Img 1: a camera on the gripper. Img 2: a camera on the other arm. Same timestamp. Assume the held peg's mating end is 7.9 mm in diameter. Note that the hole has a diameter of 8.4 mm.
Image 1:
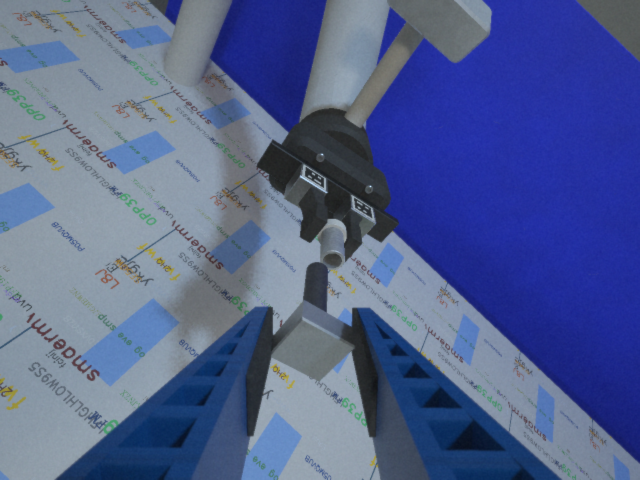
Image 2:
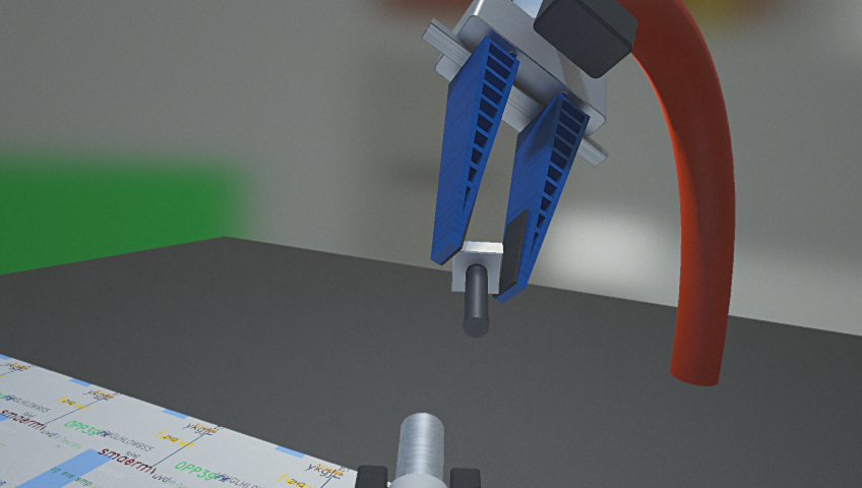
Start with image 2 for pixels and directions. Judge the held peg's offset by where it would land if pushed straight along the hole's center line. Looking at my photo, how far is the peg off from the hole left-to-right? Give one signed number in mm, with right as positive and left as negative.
+15.3 mm
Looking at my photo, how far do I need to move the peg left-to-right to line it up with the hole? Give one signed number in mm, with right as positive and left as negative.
-15.3 mm
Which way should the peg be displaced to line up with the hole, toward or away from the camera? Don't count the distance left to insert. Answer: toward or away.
away
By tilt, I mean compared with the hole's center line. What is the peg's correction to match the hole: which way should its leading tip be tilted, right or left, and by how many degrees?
Right, 3.3 degrees
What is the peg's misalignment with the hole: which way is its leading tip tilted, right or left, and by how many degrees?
Left, 3.3 degrees
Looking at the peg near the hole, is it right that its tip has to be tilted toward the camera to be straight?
Yes
